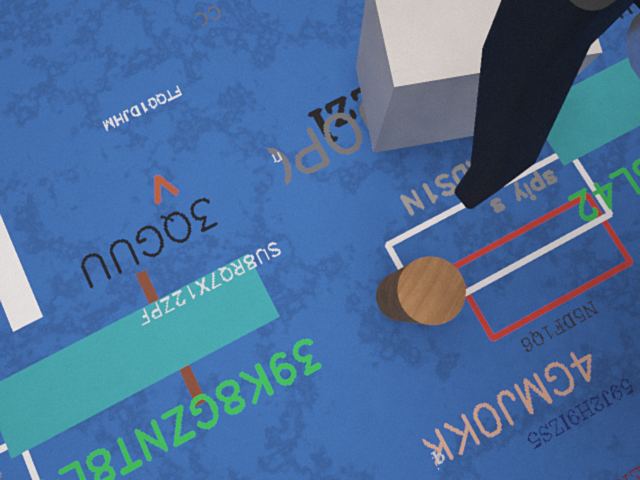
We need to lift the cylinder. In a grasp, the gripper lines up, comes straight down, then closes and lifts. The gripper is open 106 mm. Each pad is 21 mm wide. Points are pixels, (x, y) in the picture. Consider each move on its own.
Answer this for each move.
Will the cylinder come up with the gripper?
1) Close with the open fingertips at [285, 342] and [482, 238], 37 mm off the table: Yes.
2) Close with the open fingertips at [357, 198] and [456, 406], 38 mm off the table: Yes.
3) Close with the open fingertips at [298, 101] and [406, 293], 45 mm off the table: No.
